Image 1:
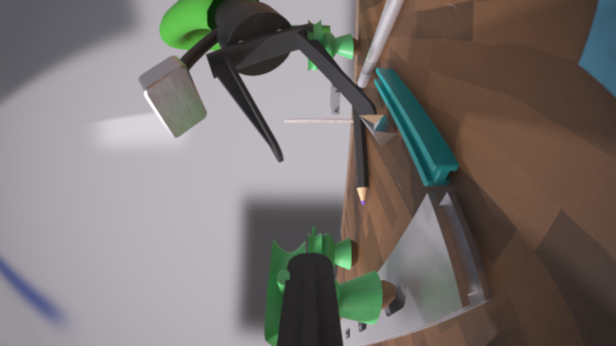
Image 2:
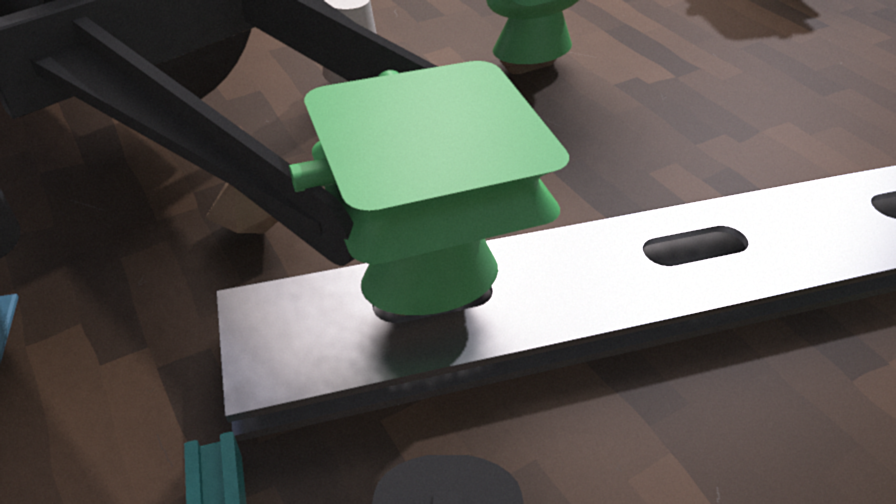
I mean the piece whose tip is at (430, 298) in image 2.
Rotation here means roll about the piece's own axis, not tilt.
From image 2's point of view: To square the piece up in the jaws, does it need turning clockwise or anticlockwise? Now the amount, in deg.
Anticlockwise, 26 degrees

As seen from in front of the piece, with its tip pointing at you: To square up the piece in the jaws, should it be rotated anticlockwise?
No

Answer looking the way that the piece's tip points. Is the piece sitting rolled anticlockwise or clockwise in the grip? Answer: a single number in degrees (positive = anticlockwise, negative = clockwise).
-26

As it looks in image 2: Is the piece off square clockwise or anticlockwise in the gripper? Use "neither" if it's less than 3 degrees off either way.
Clockwise
